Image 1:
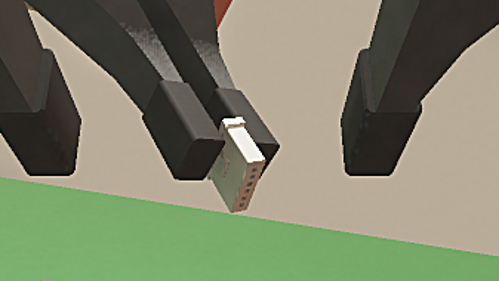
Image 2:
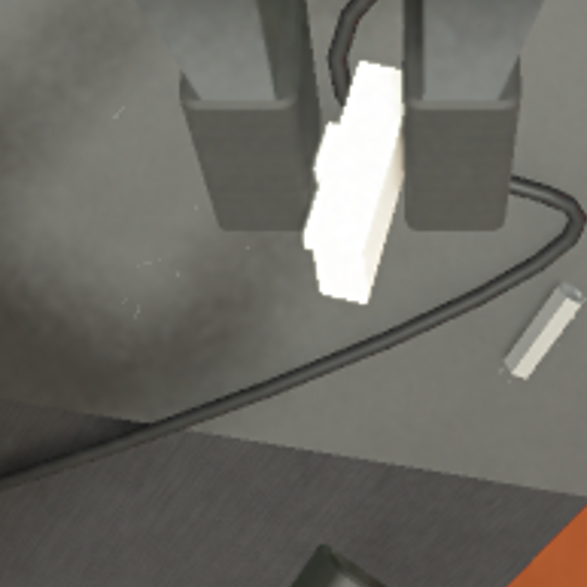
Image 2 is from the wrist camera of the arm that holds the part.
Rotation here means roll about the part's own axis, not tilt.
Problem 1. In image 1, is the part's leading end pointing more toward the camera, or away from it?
Toward
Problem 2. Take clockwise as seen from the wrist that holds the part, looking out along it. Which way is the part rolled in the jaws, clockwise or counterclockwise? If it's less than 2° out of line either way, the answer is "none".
Clockwise
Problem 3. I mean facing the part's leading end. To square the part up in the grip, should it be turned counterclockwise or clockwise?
Clockwise
